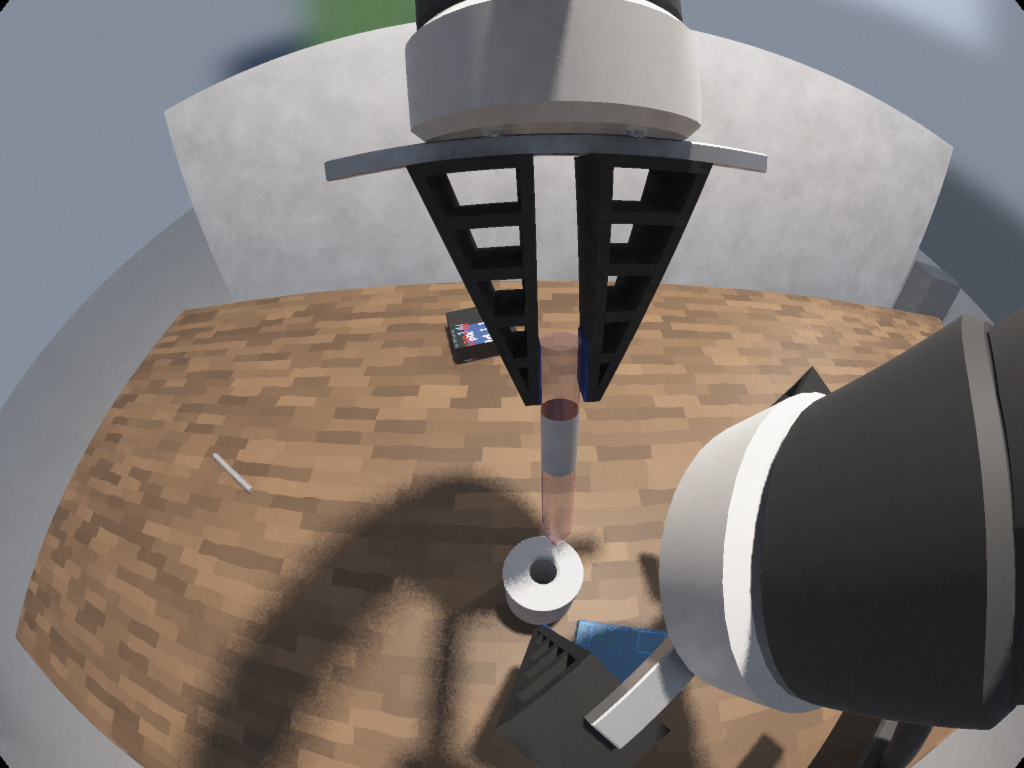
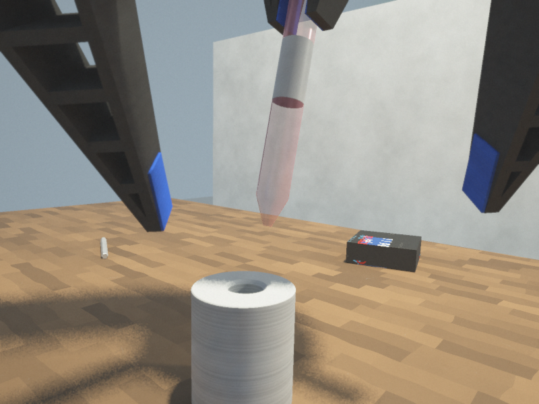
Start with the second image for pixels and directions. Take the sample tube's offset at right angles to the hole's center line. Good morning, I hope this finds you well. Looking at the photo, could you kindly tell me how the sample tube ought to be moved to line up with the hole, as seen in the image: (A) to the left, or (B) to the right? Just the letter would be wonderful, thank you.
A
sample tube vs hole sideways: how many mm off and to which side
8.6 mm, right
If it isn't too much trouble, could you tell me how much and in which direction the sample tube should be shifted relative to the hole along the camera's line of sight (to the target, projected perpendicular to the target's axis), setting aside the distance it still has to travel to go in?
1.4 mm toward the camera
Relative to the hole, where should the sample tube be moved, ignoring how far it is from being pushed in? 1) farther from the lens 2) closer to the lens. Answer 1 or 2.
2
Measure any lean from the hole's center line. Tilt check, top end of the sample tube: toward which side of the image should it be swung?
Left
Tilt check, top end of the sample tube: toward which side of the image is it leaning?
Right
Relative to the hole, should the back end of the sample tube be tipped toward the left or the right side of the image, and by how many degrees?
Toward the left side, 9 degrees
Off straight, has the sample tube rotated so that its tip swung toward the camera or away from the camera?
Toward the camera
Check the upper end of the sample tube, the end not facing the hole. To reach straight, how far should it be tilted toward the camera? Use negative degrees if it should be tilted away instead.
12°
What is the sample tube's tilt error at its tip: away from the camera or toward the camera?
The tip is off by 12° toward the camera.
